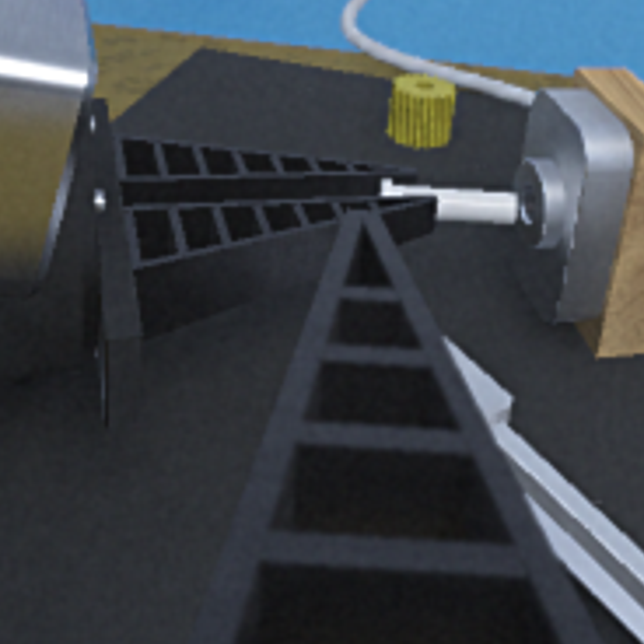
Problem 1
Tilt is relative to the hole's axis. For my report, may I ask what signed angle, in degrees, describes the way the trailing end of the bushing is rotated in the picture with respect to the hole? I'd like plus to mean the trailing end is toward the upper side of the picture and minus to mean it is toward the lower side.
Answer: +6°
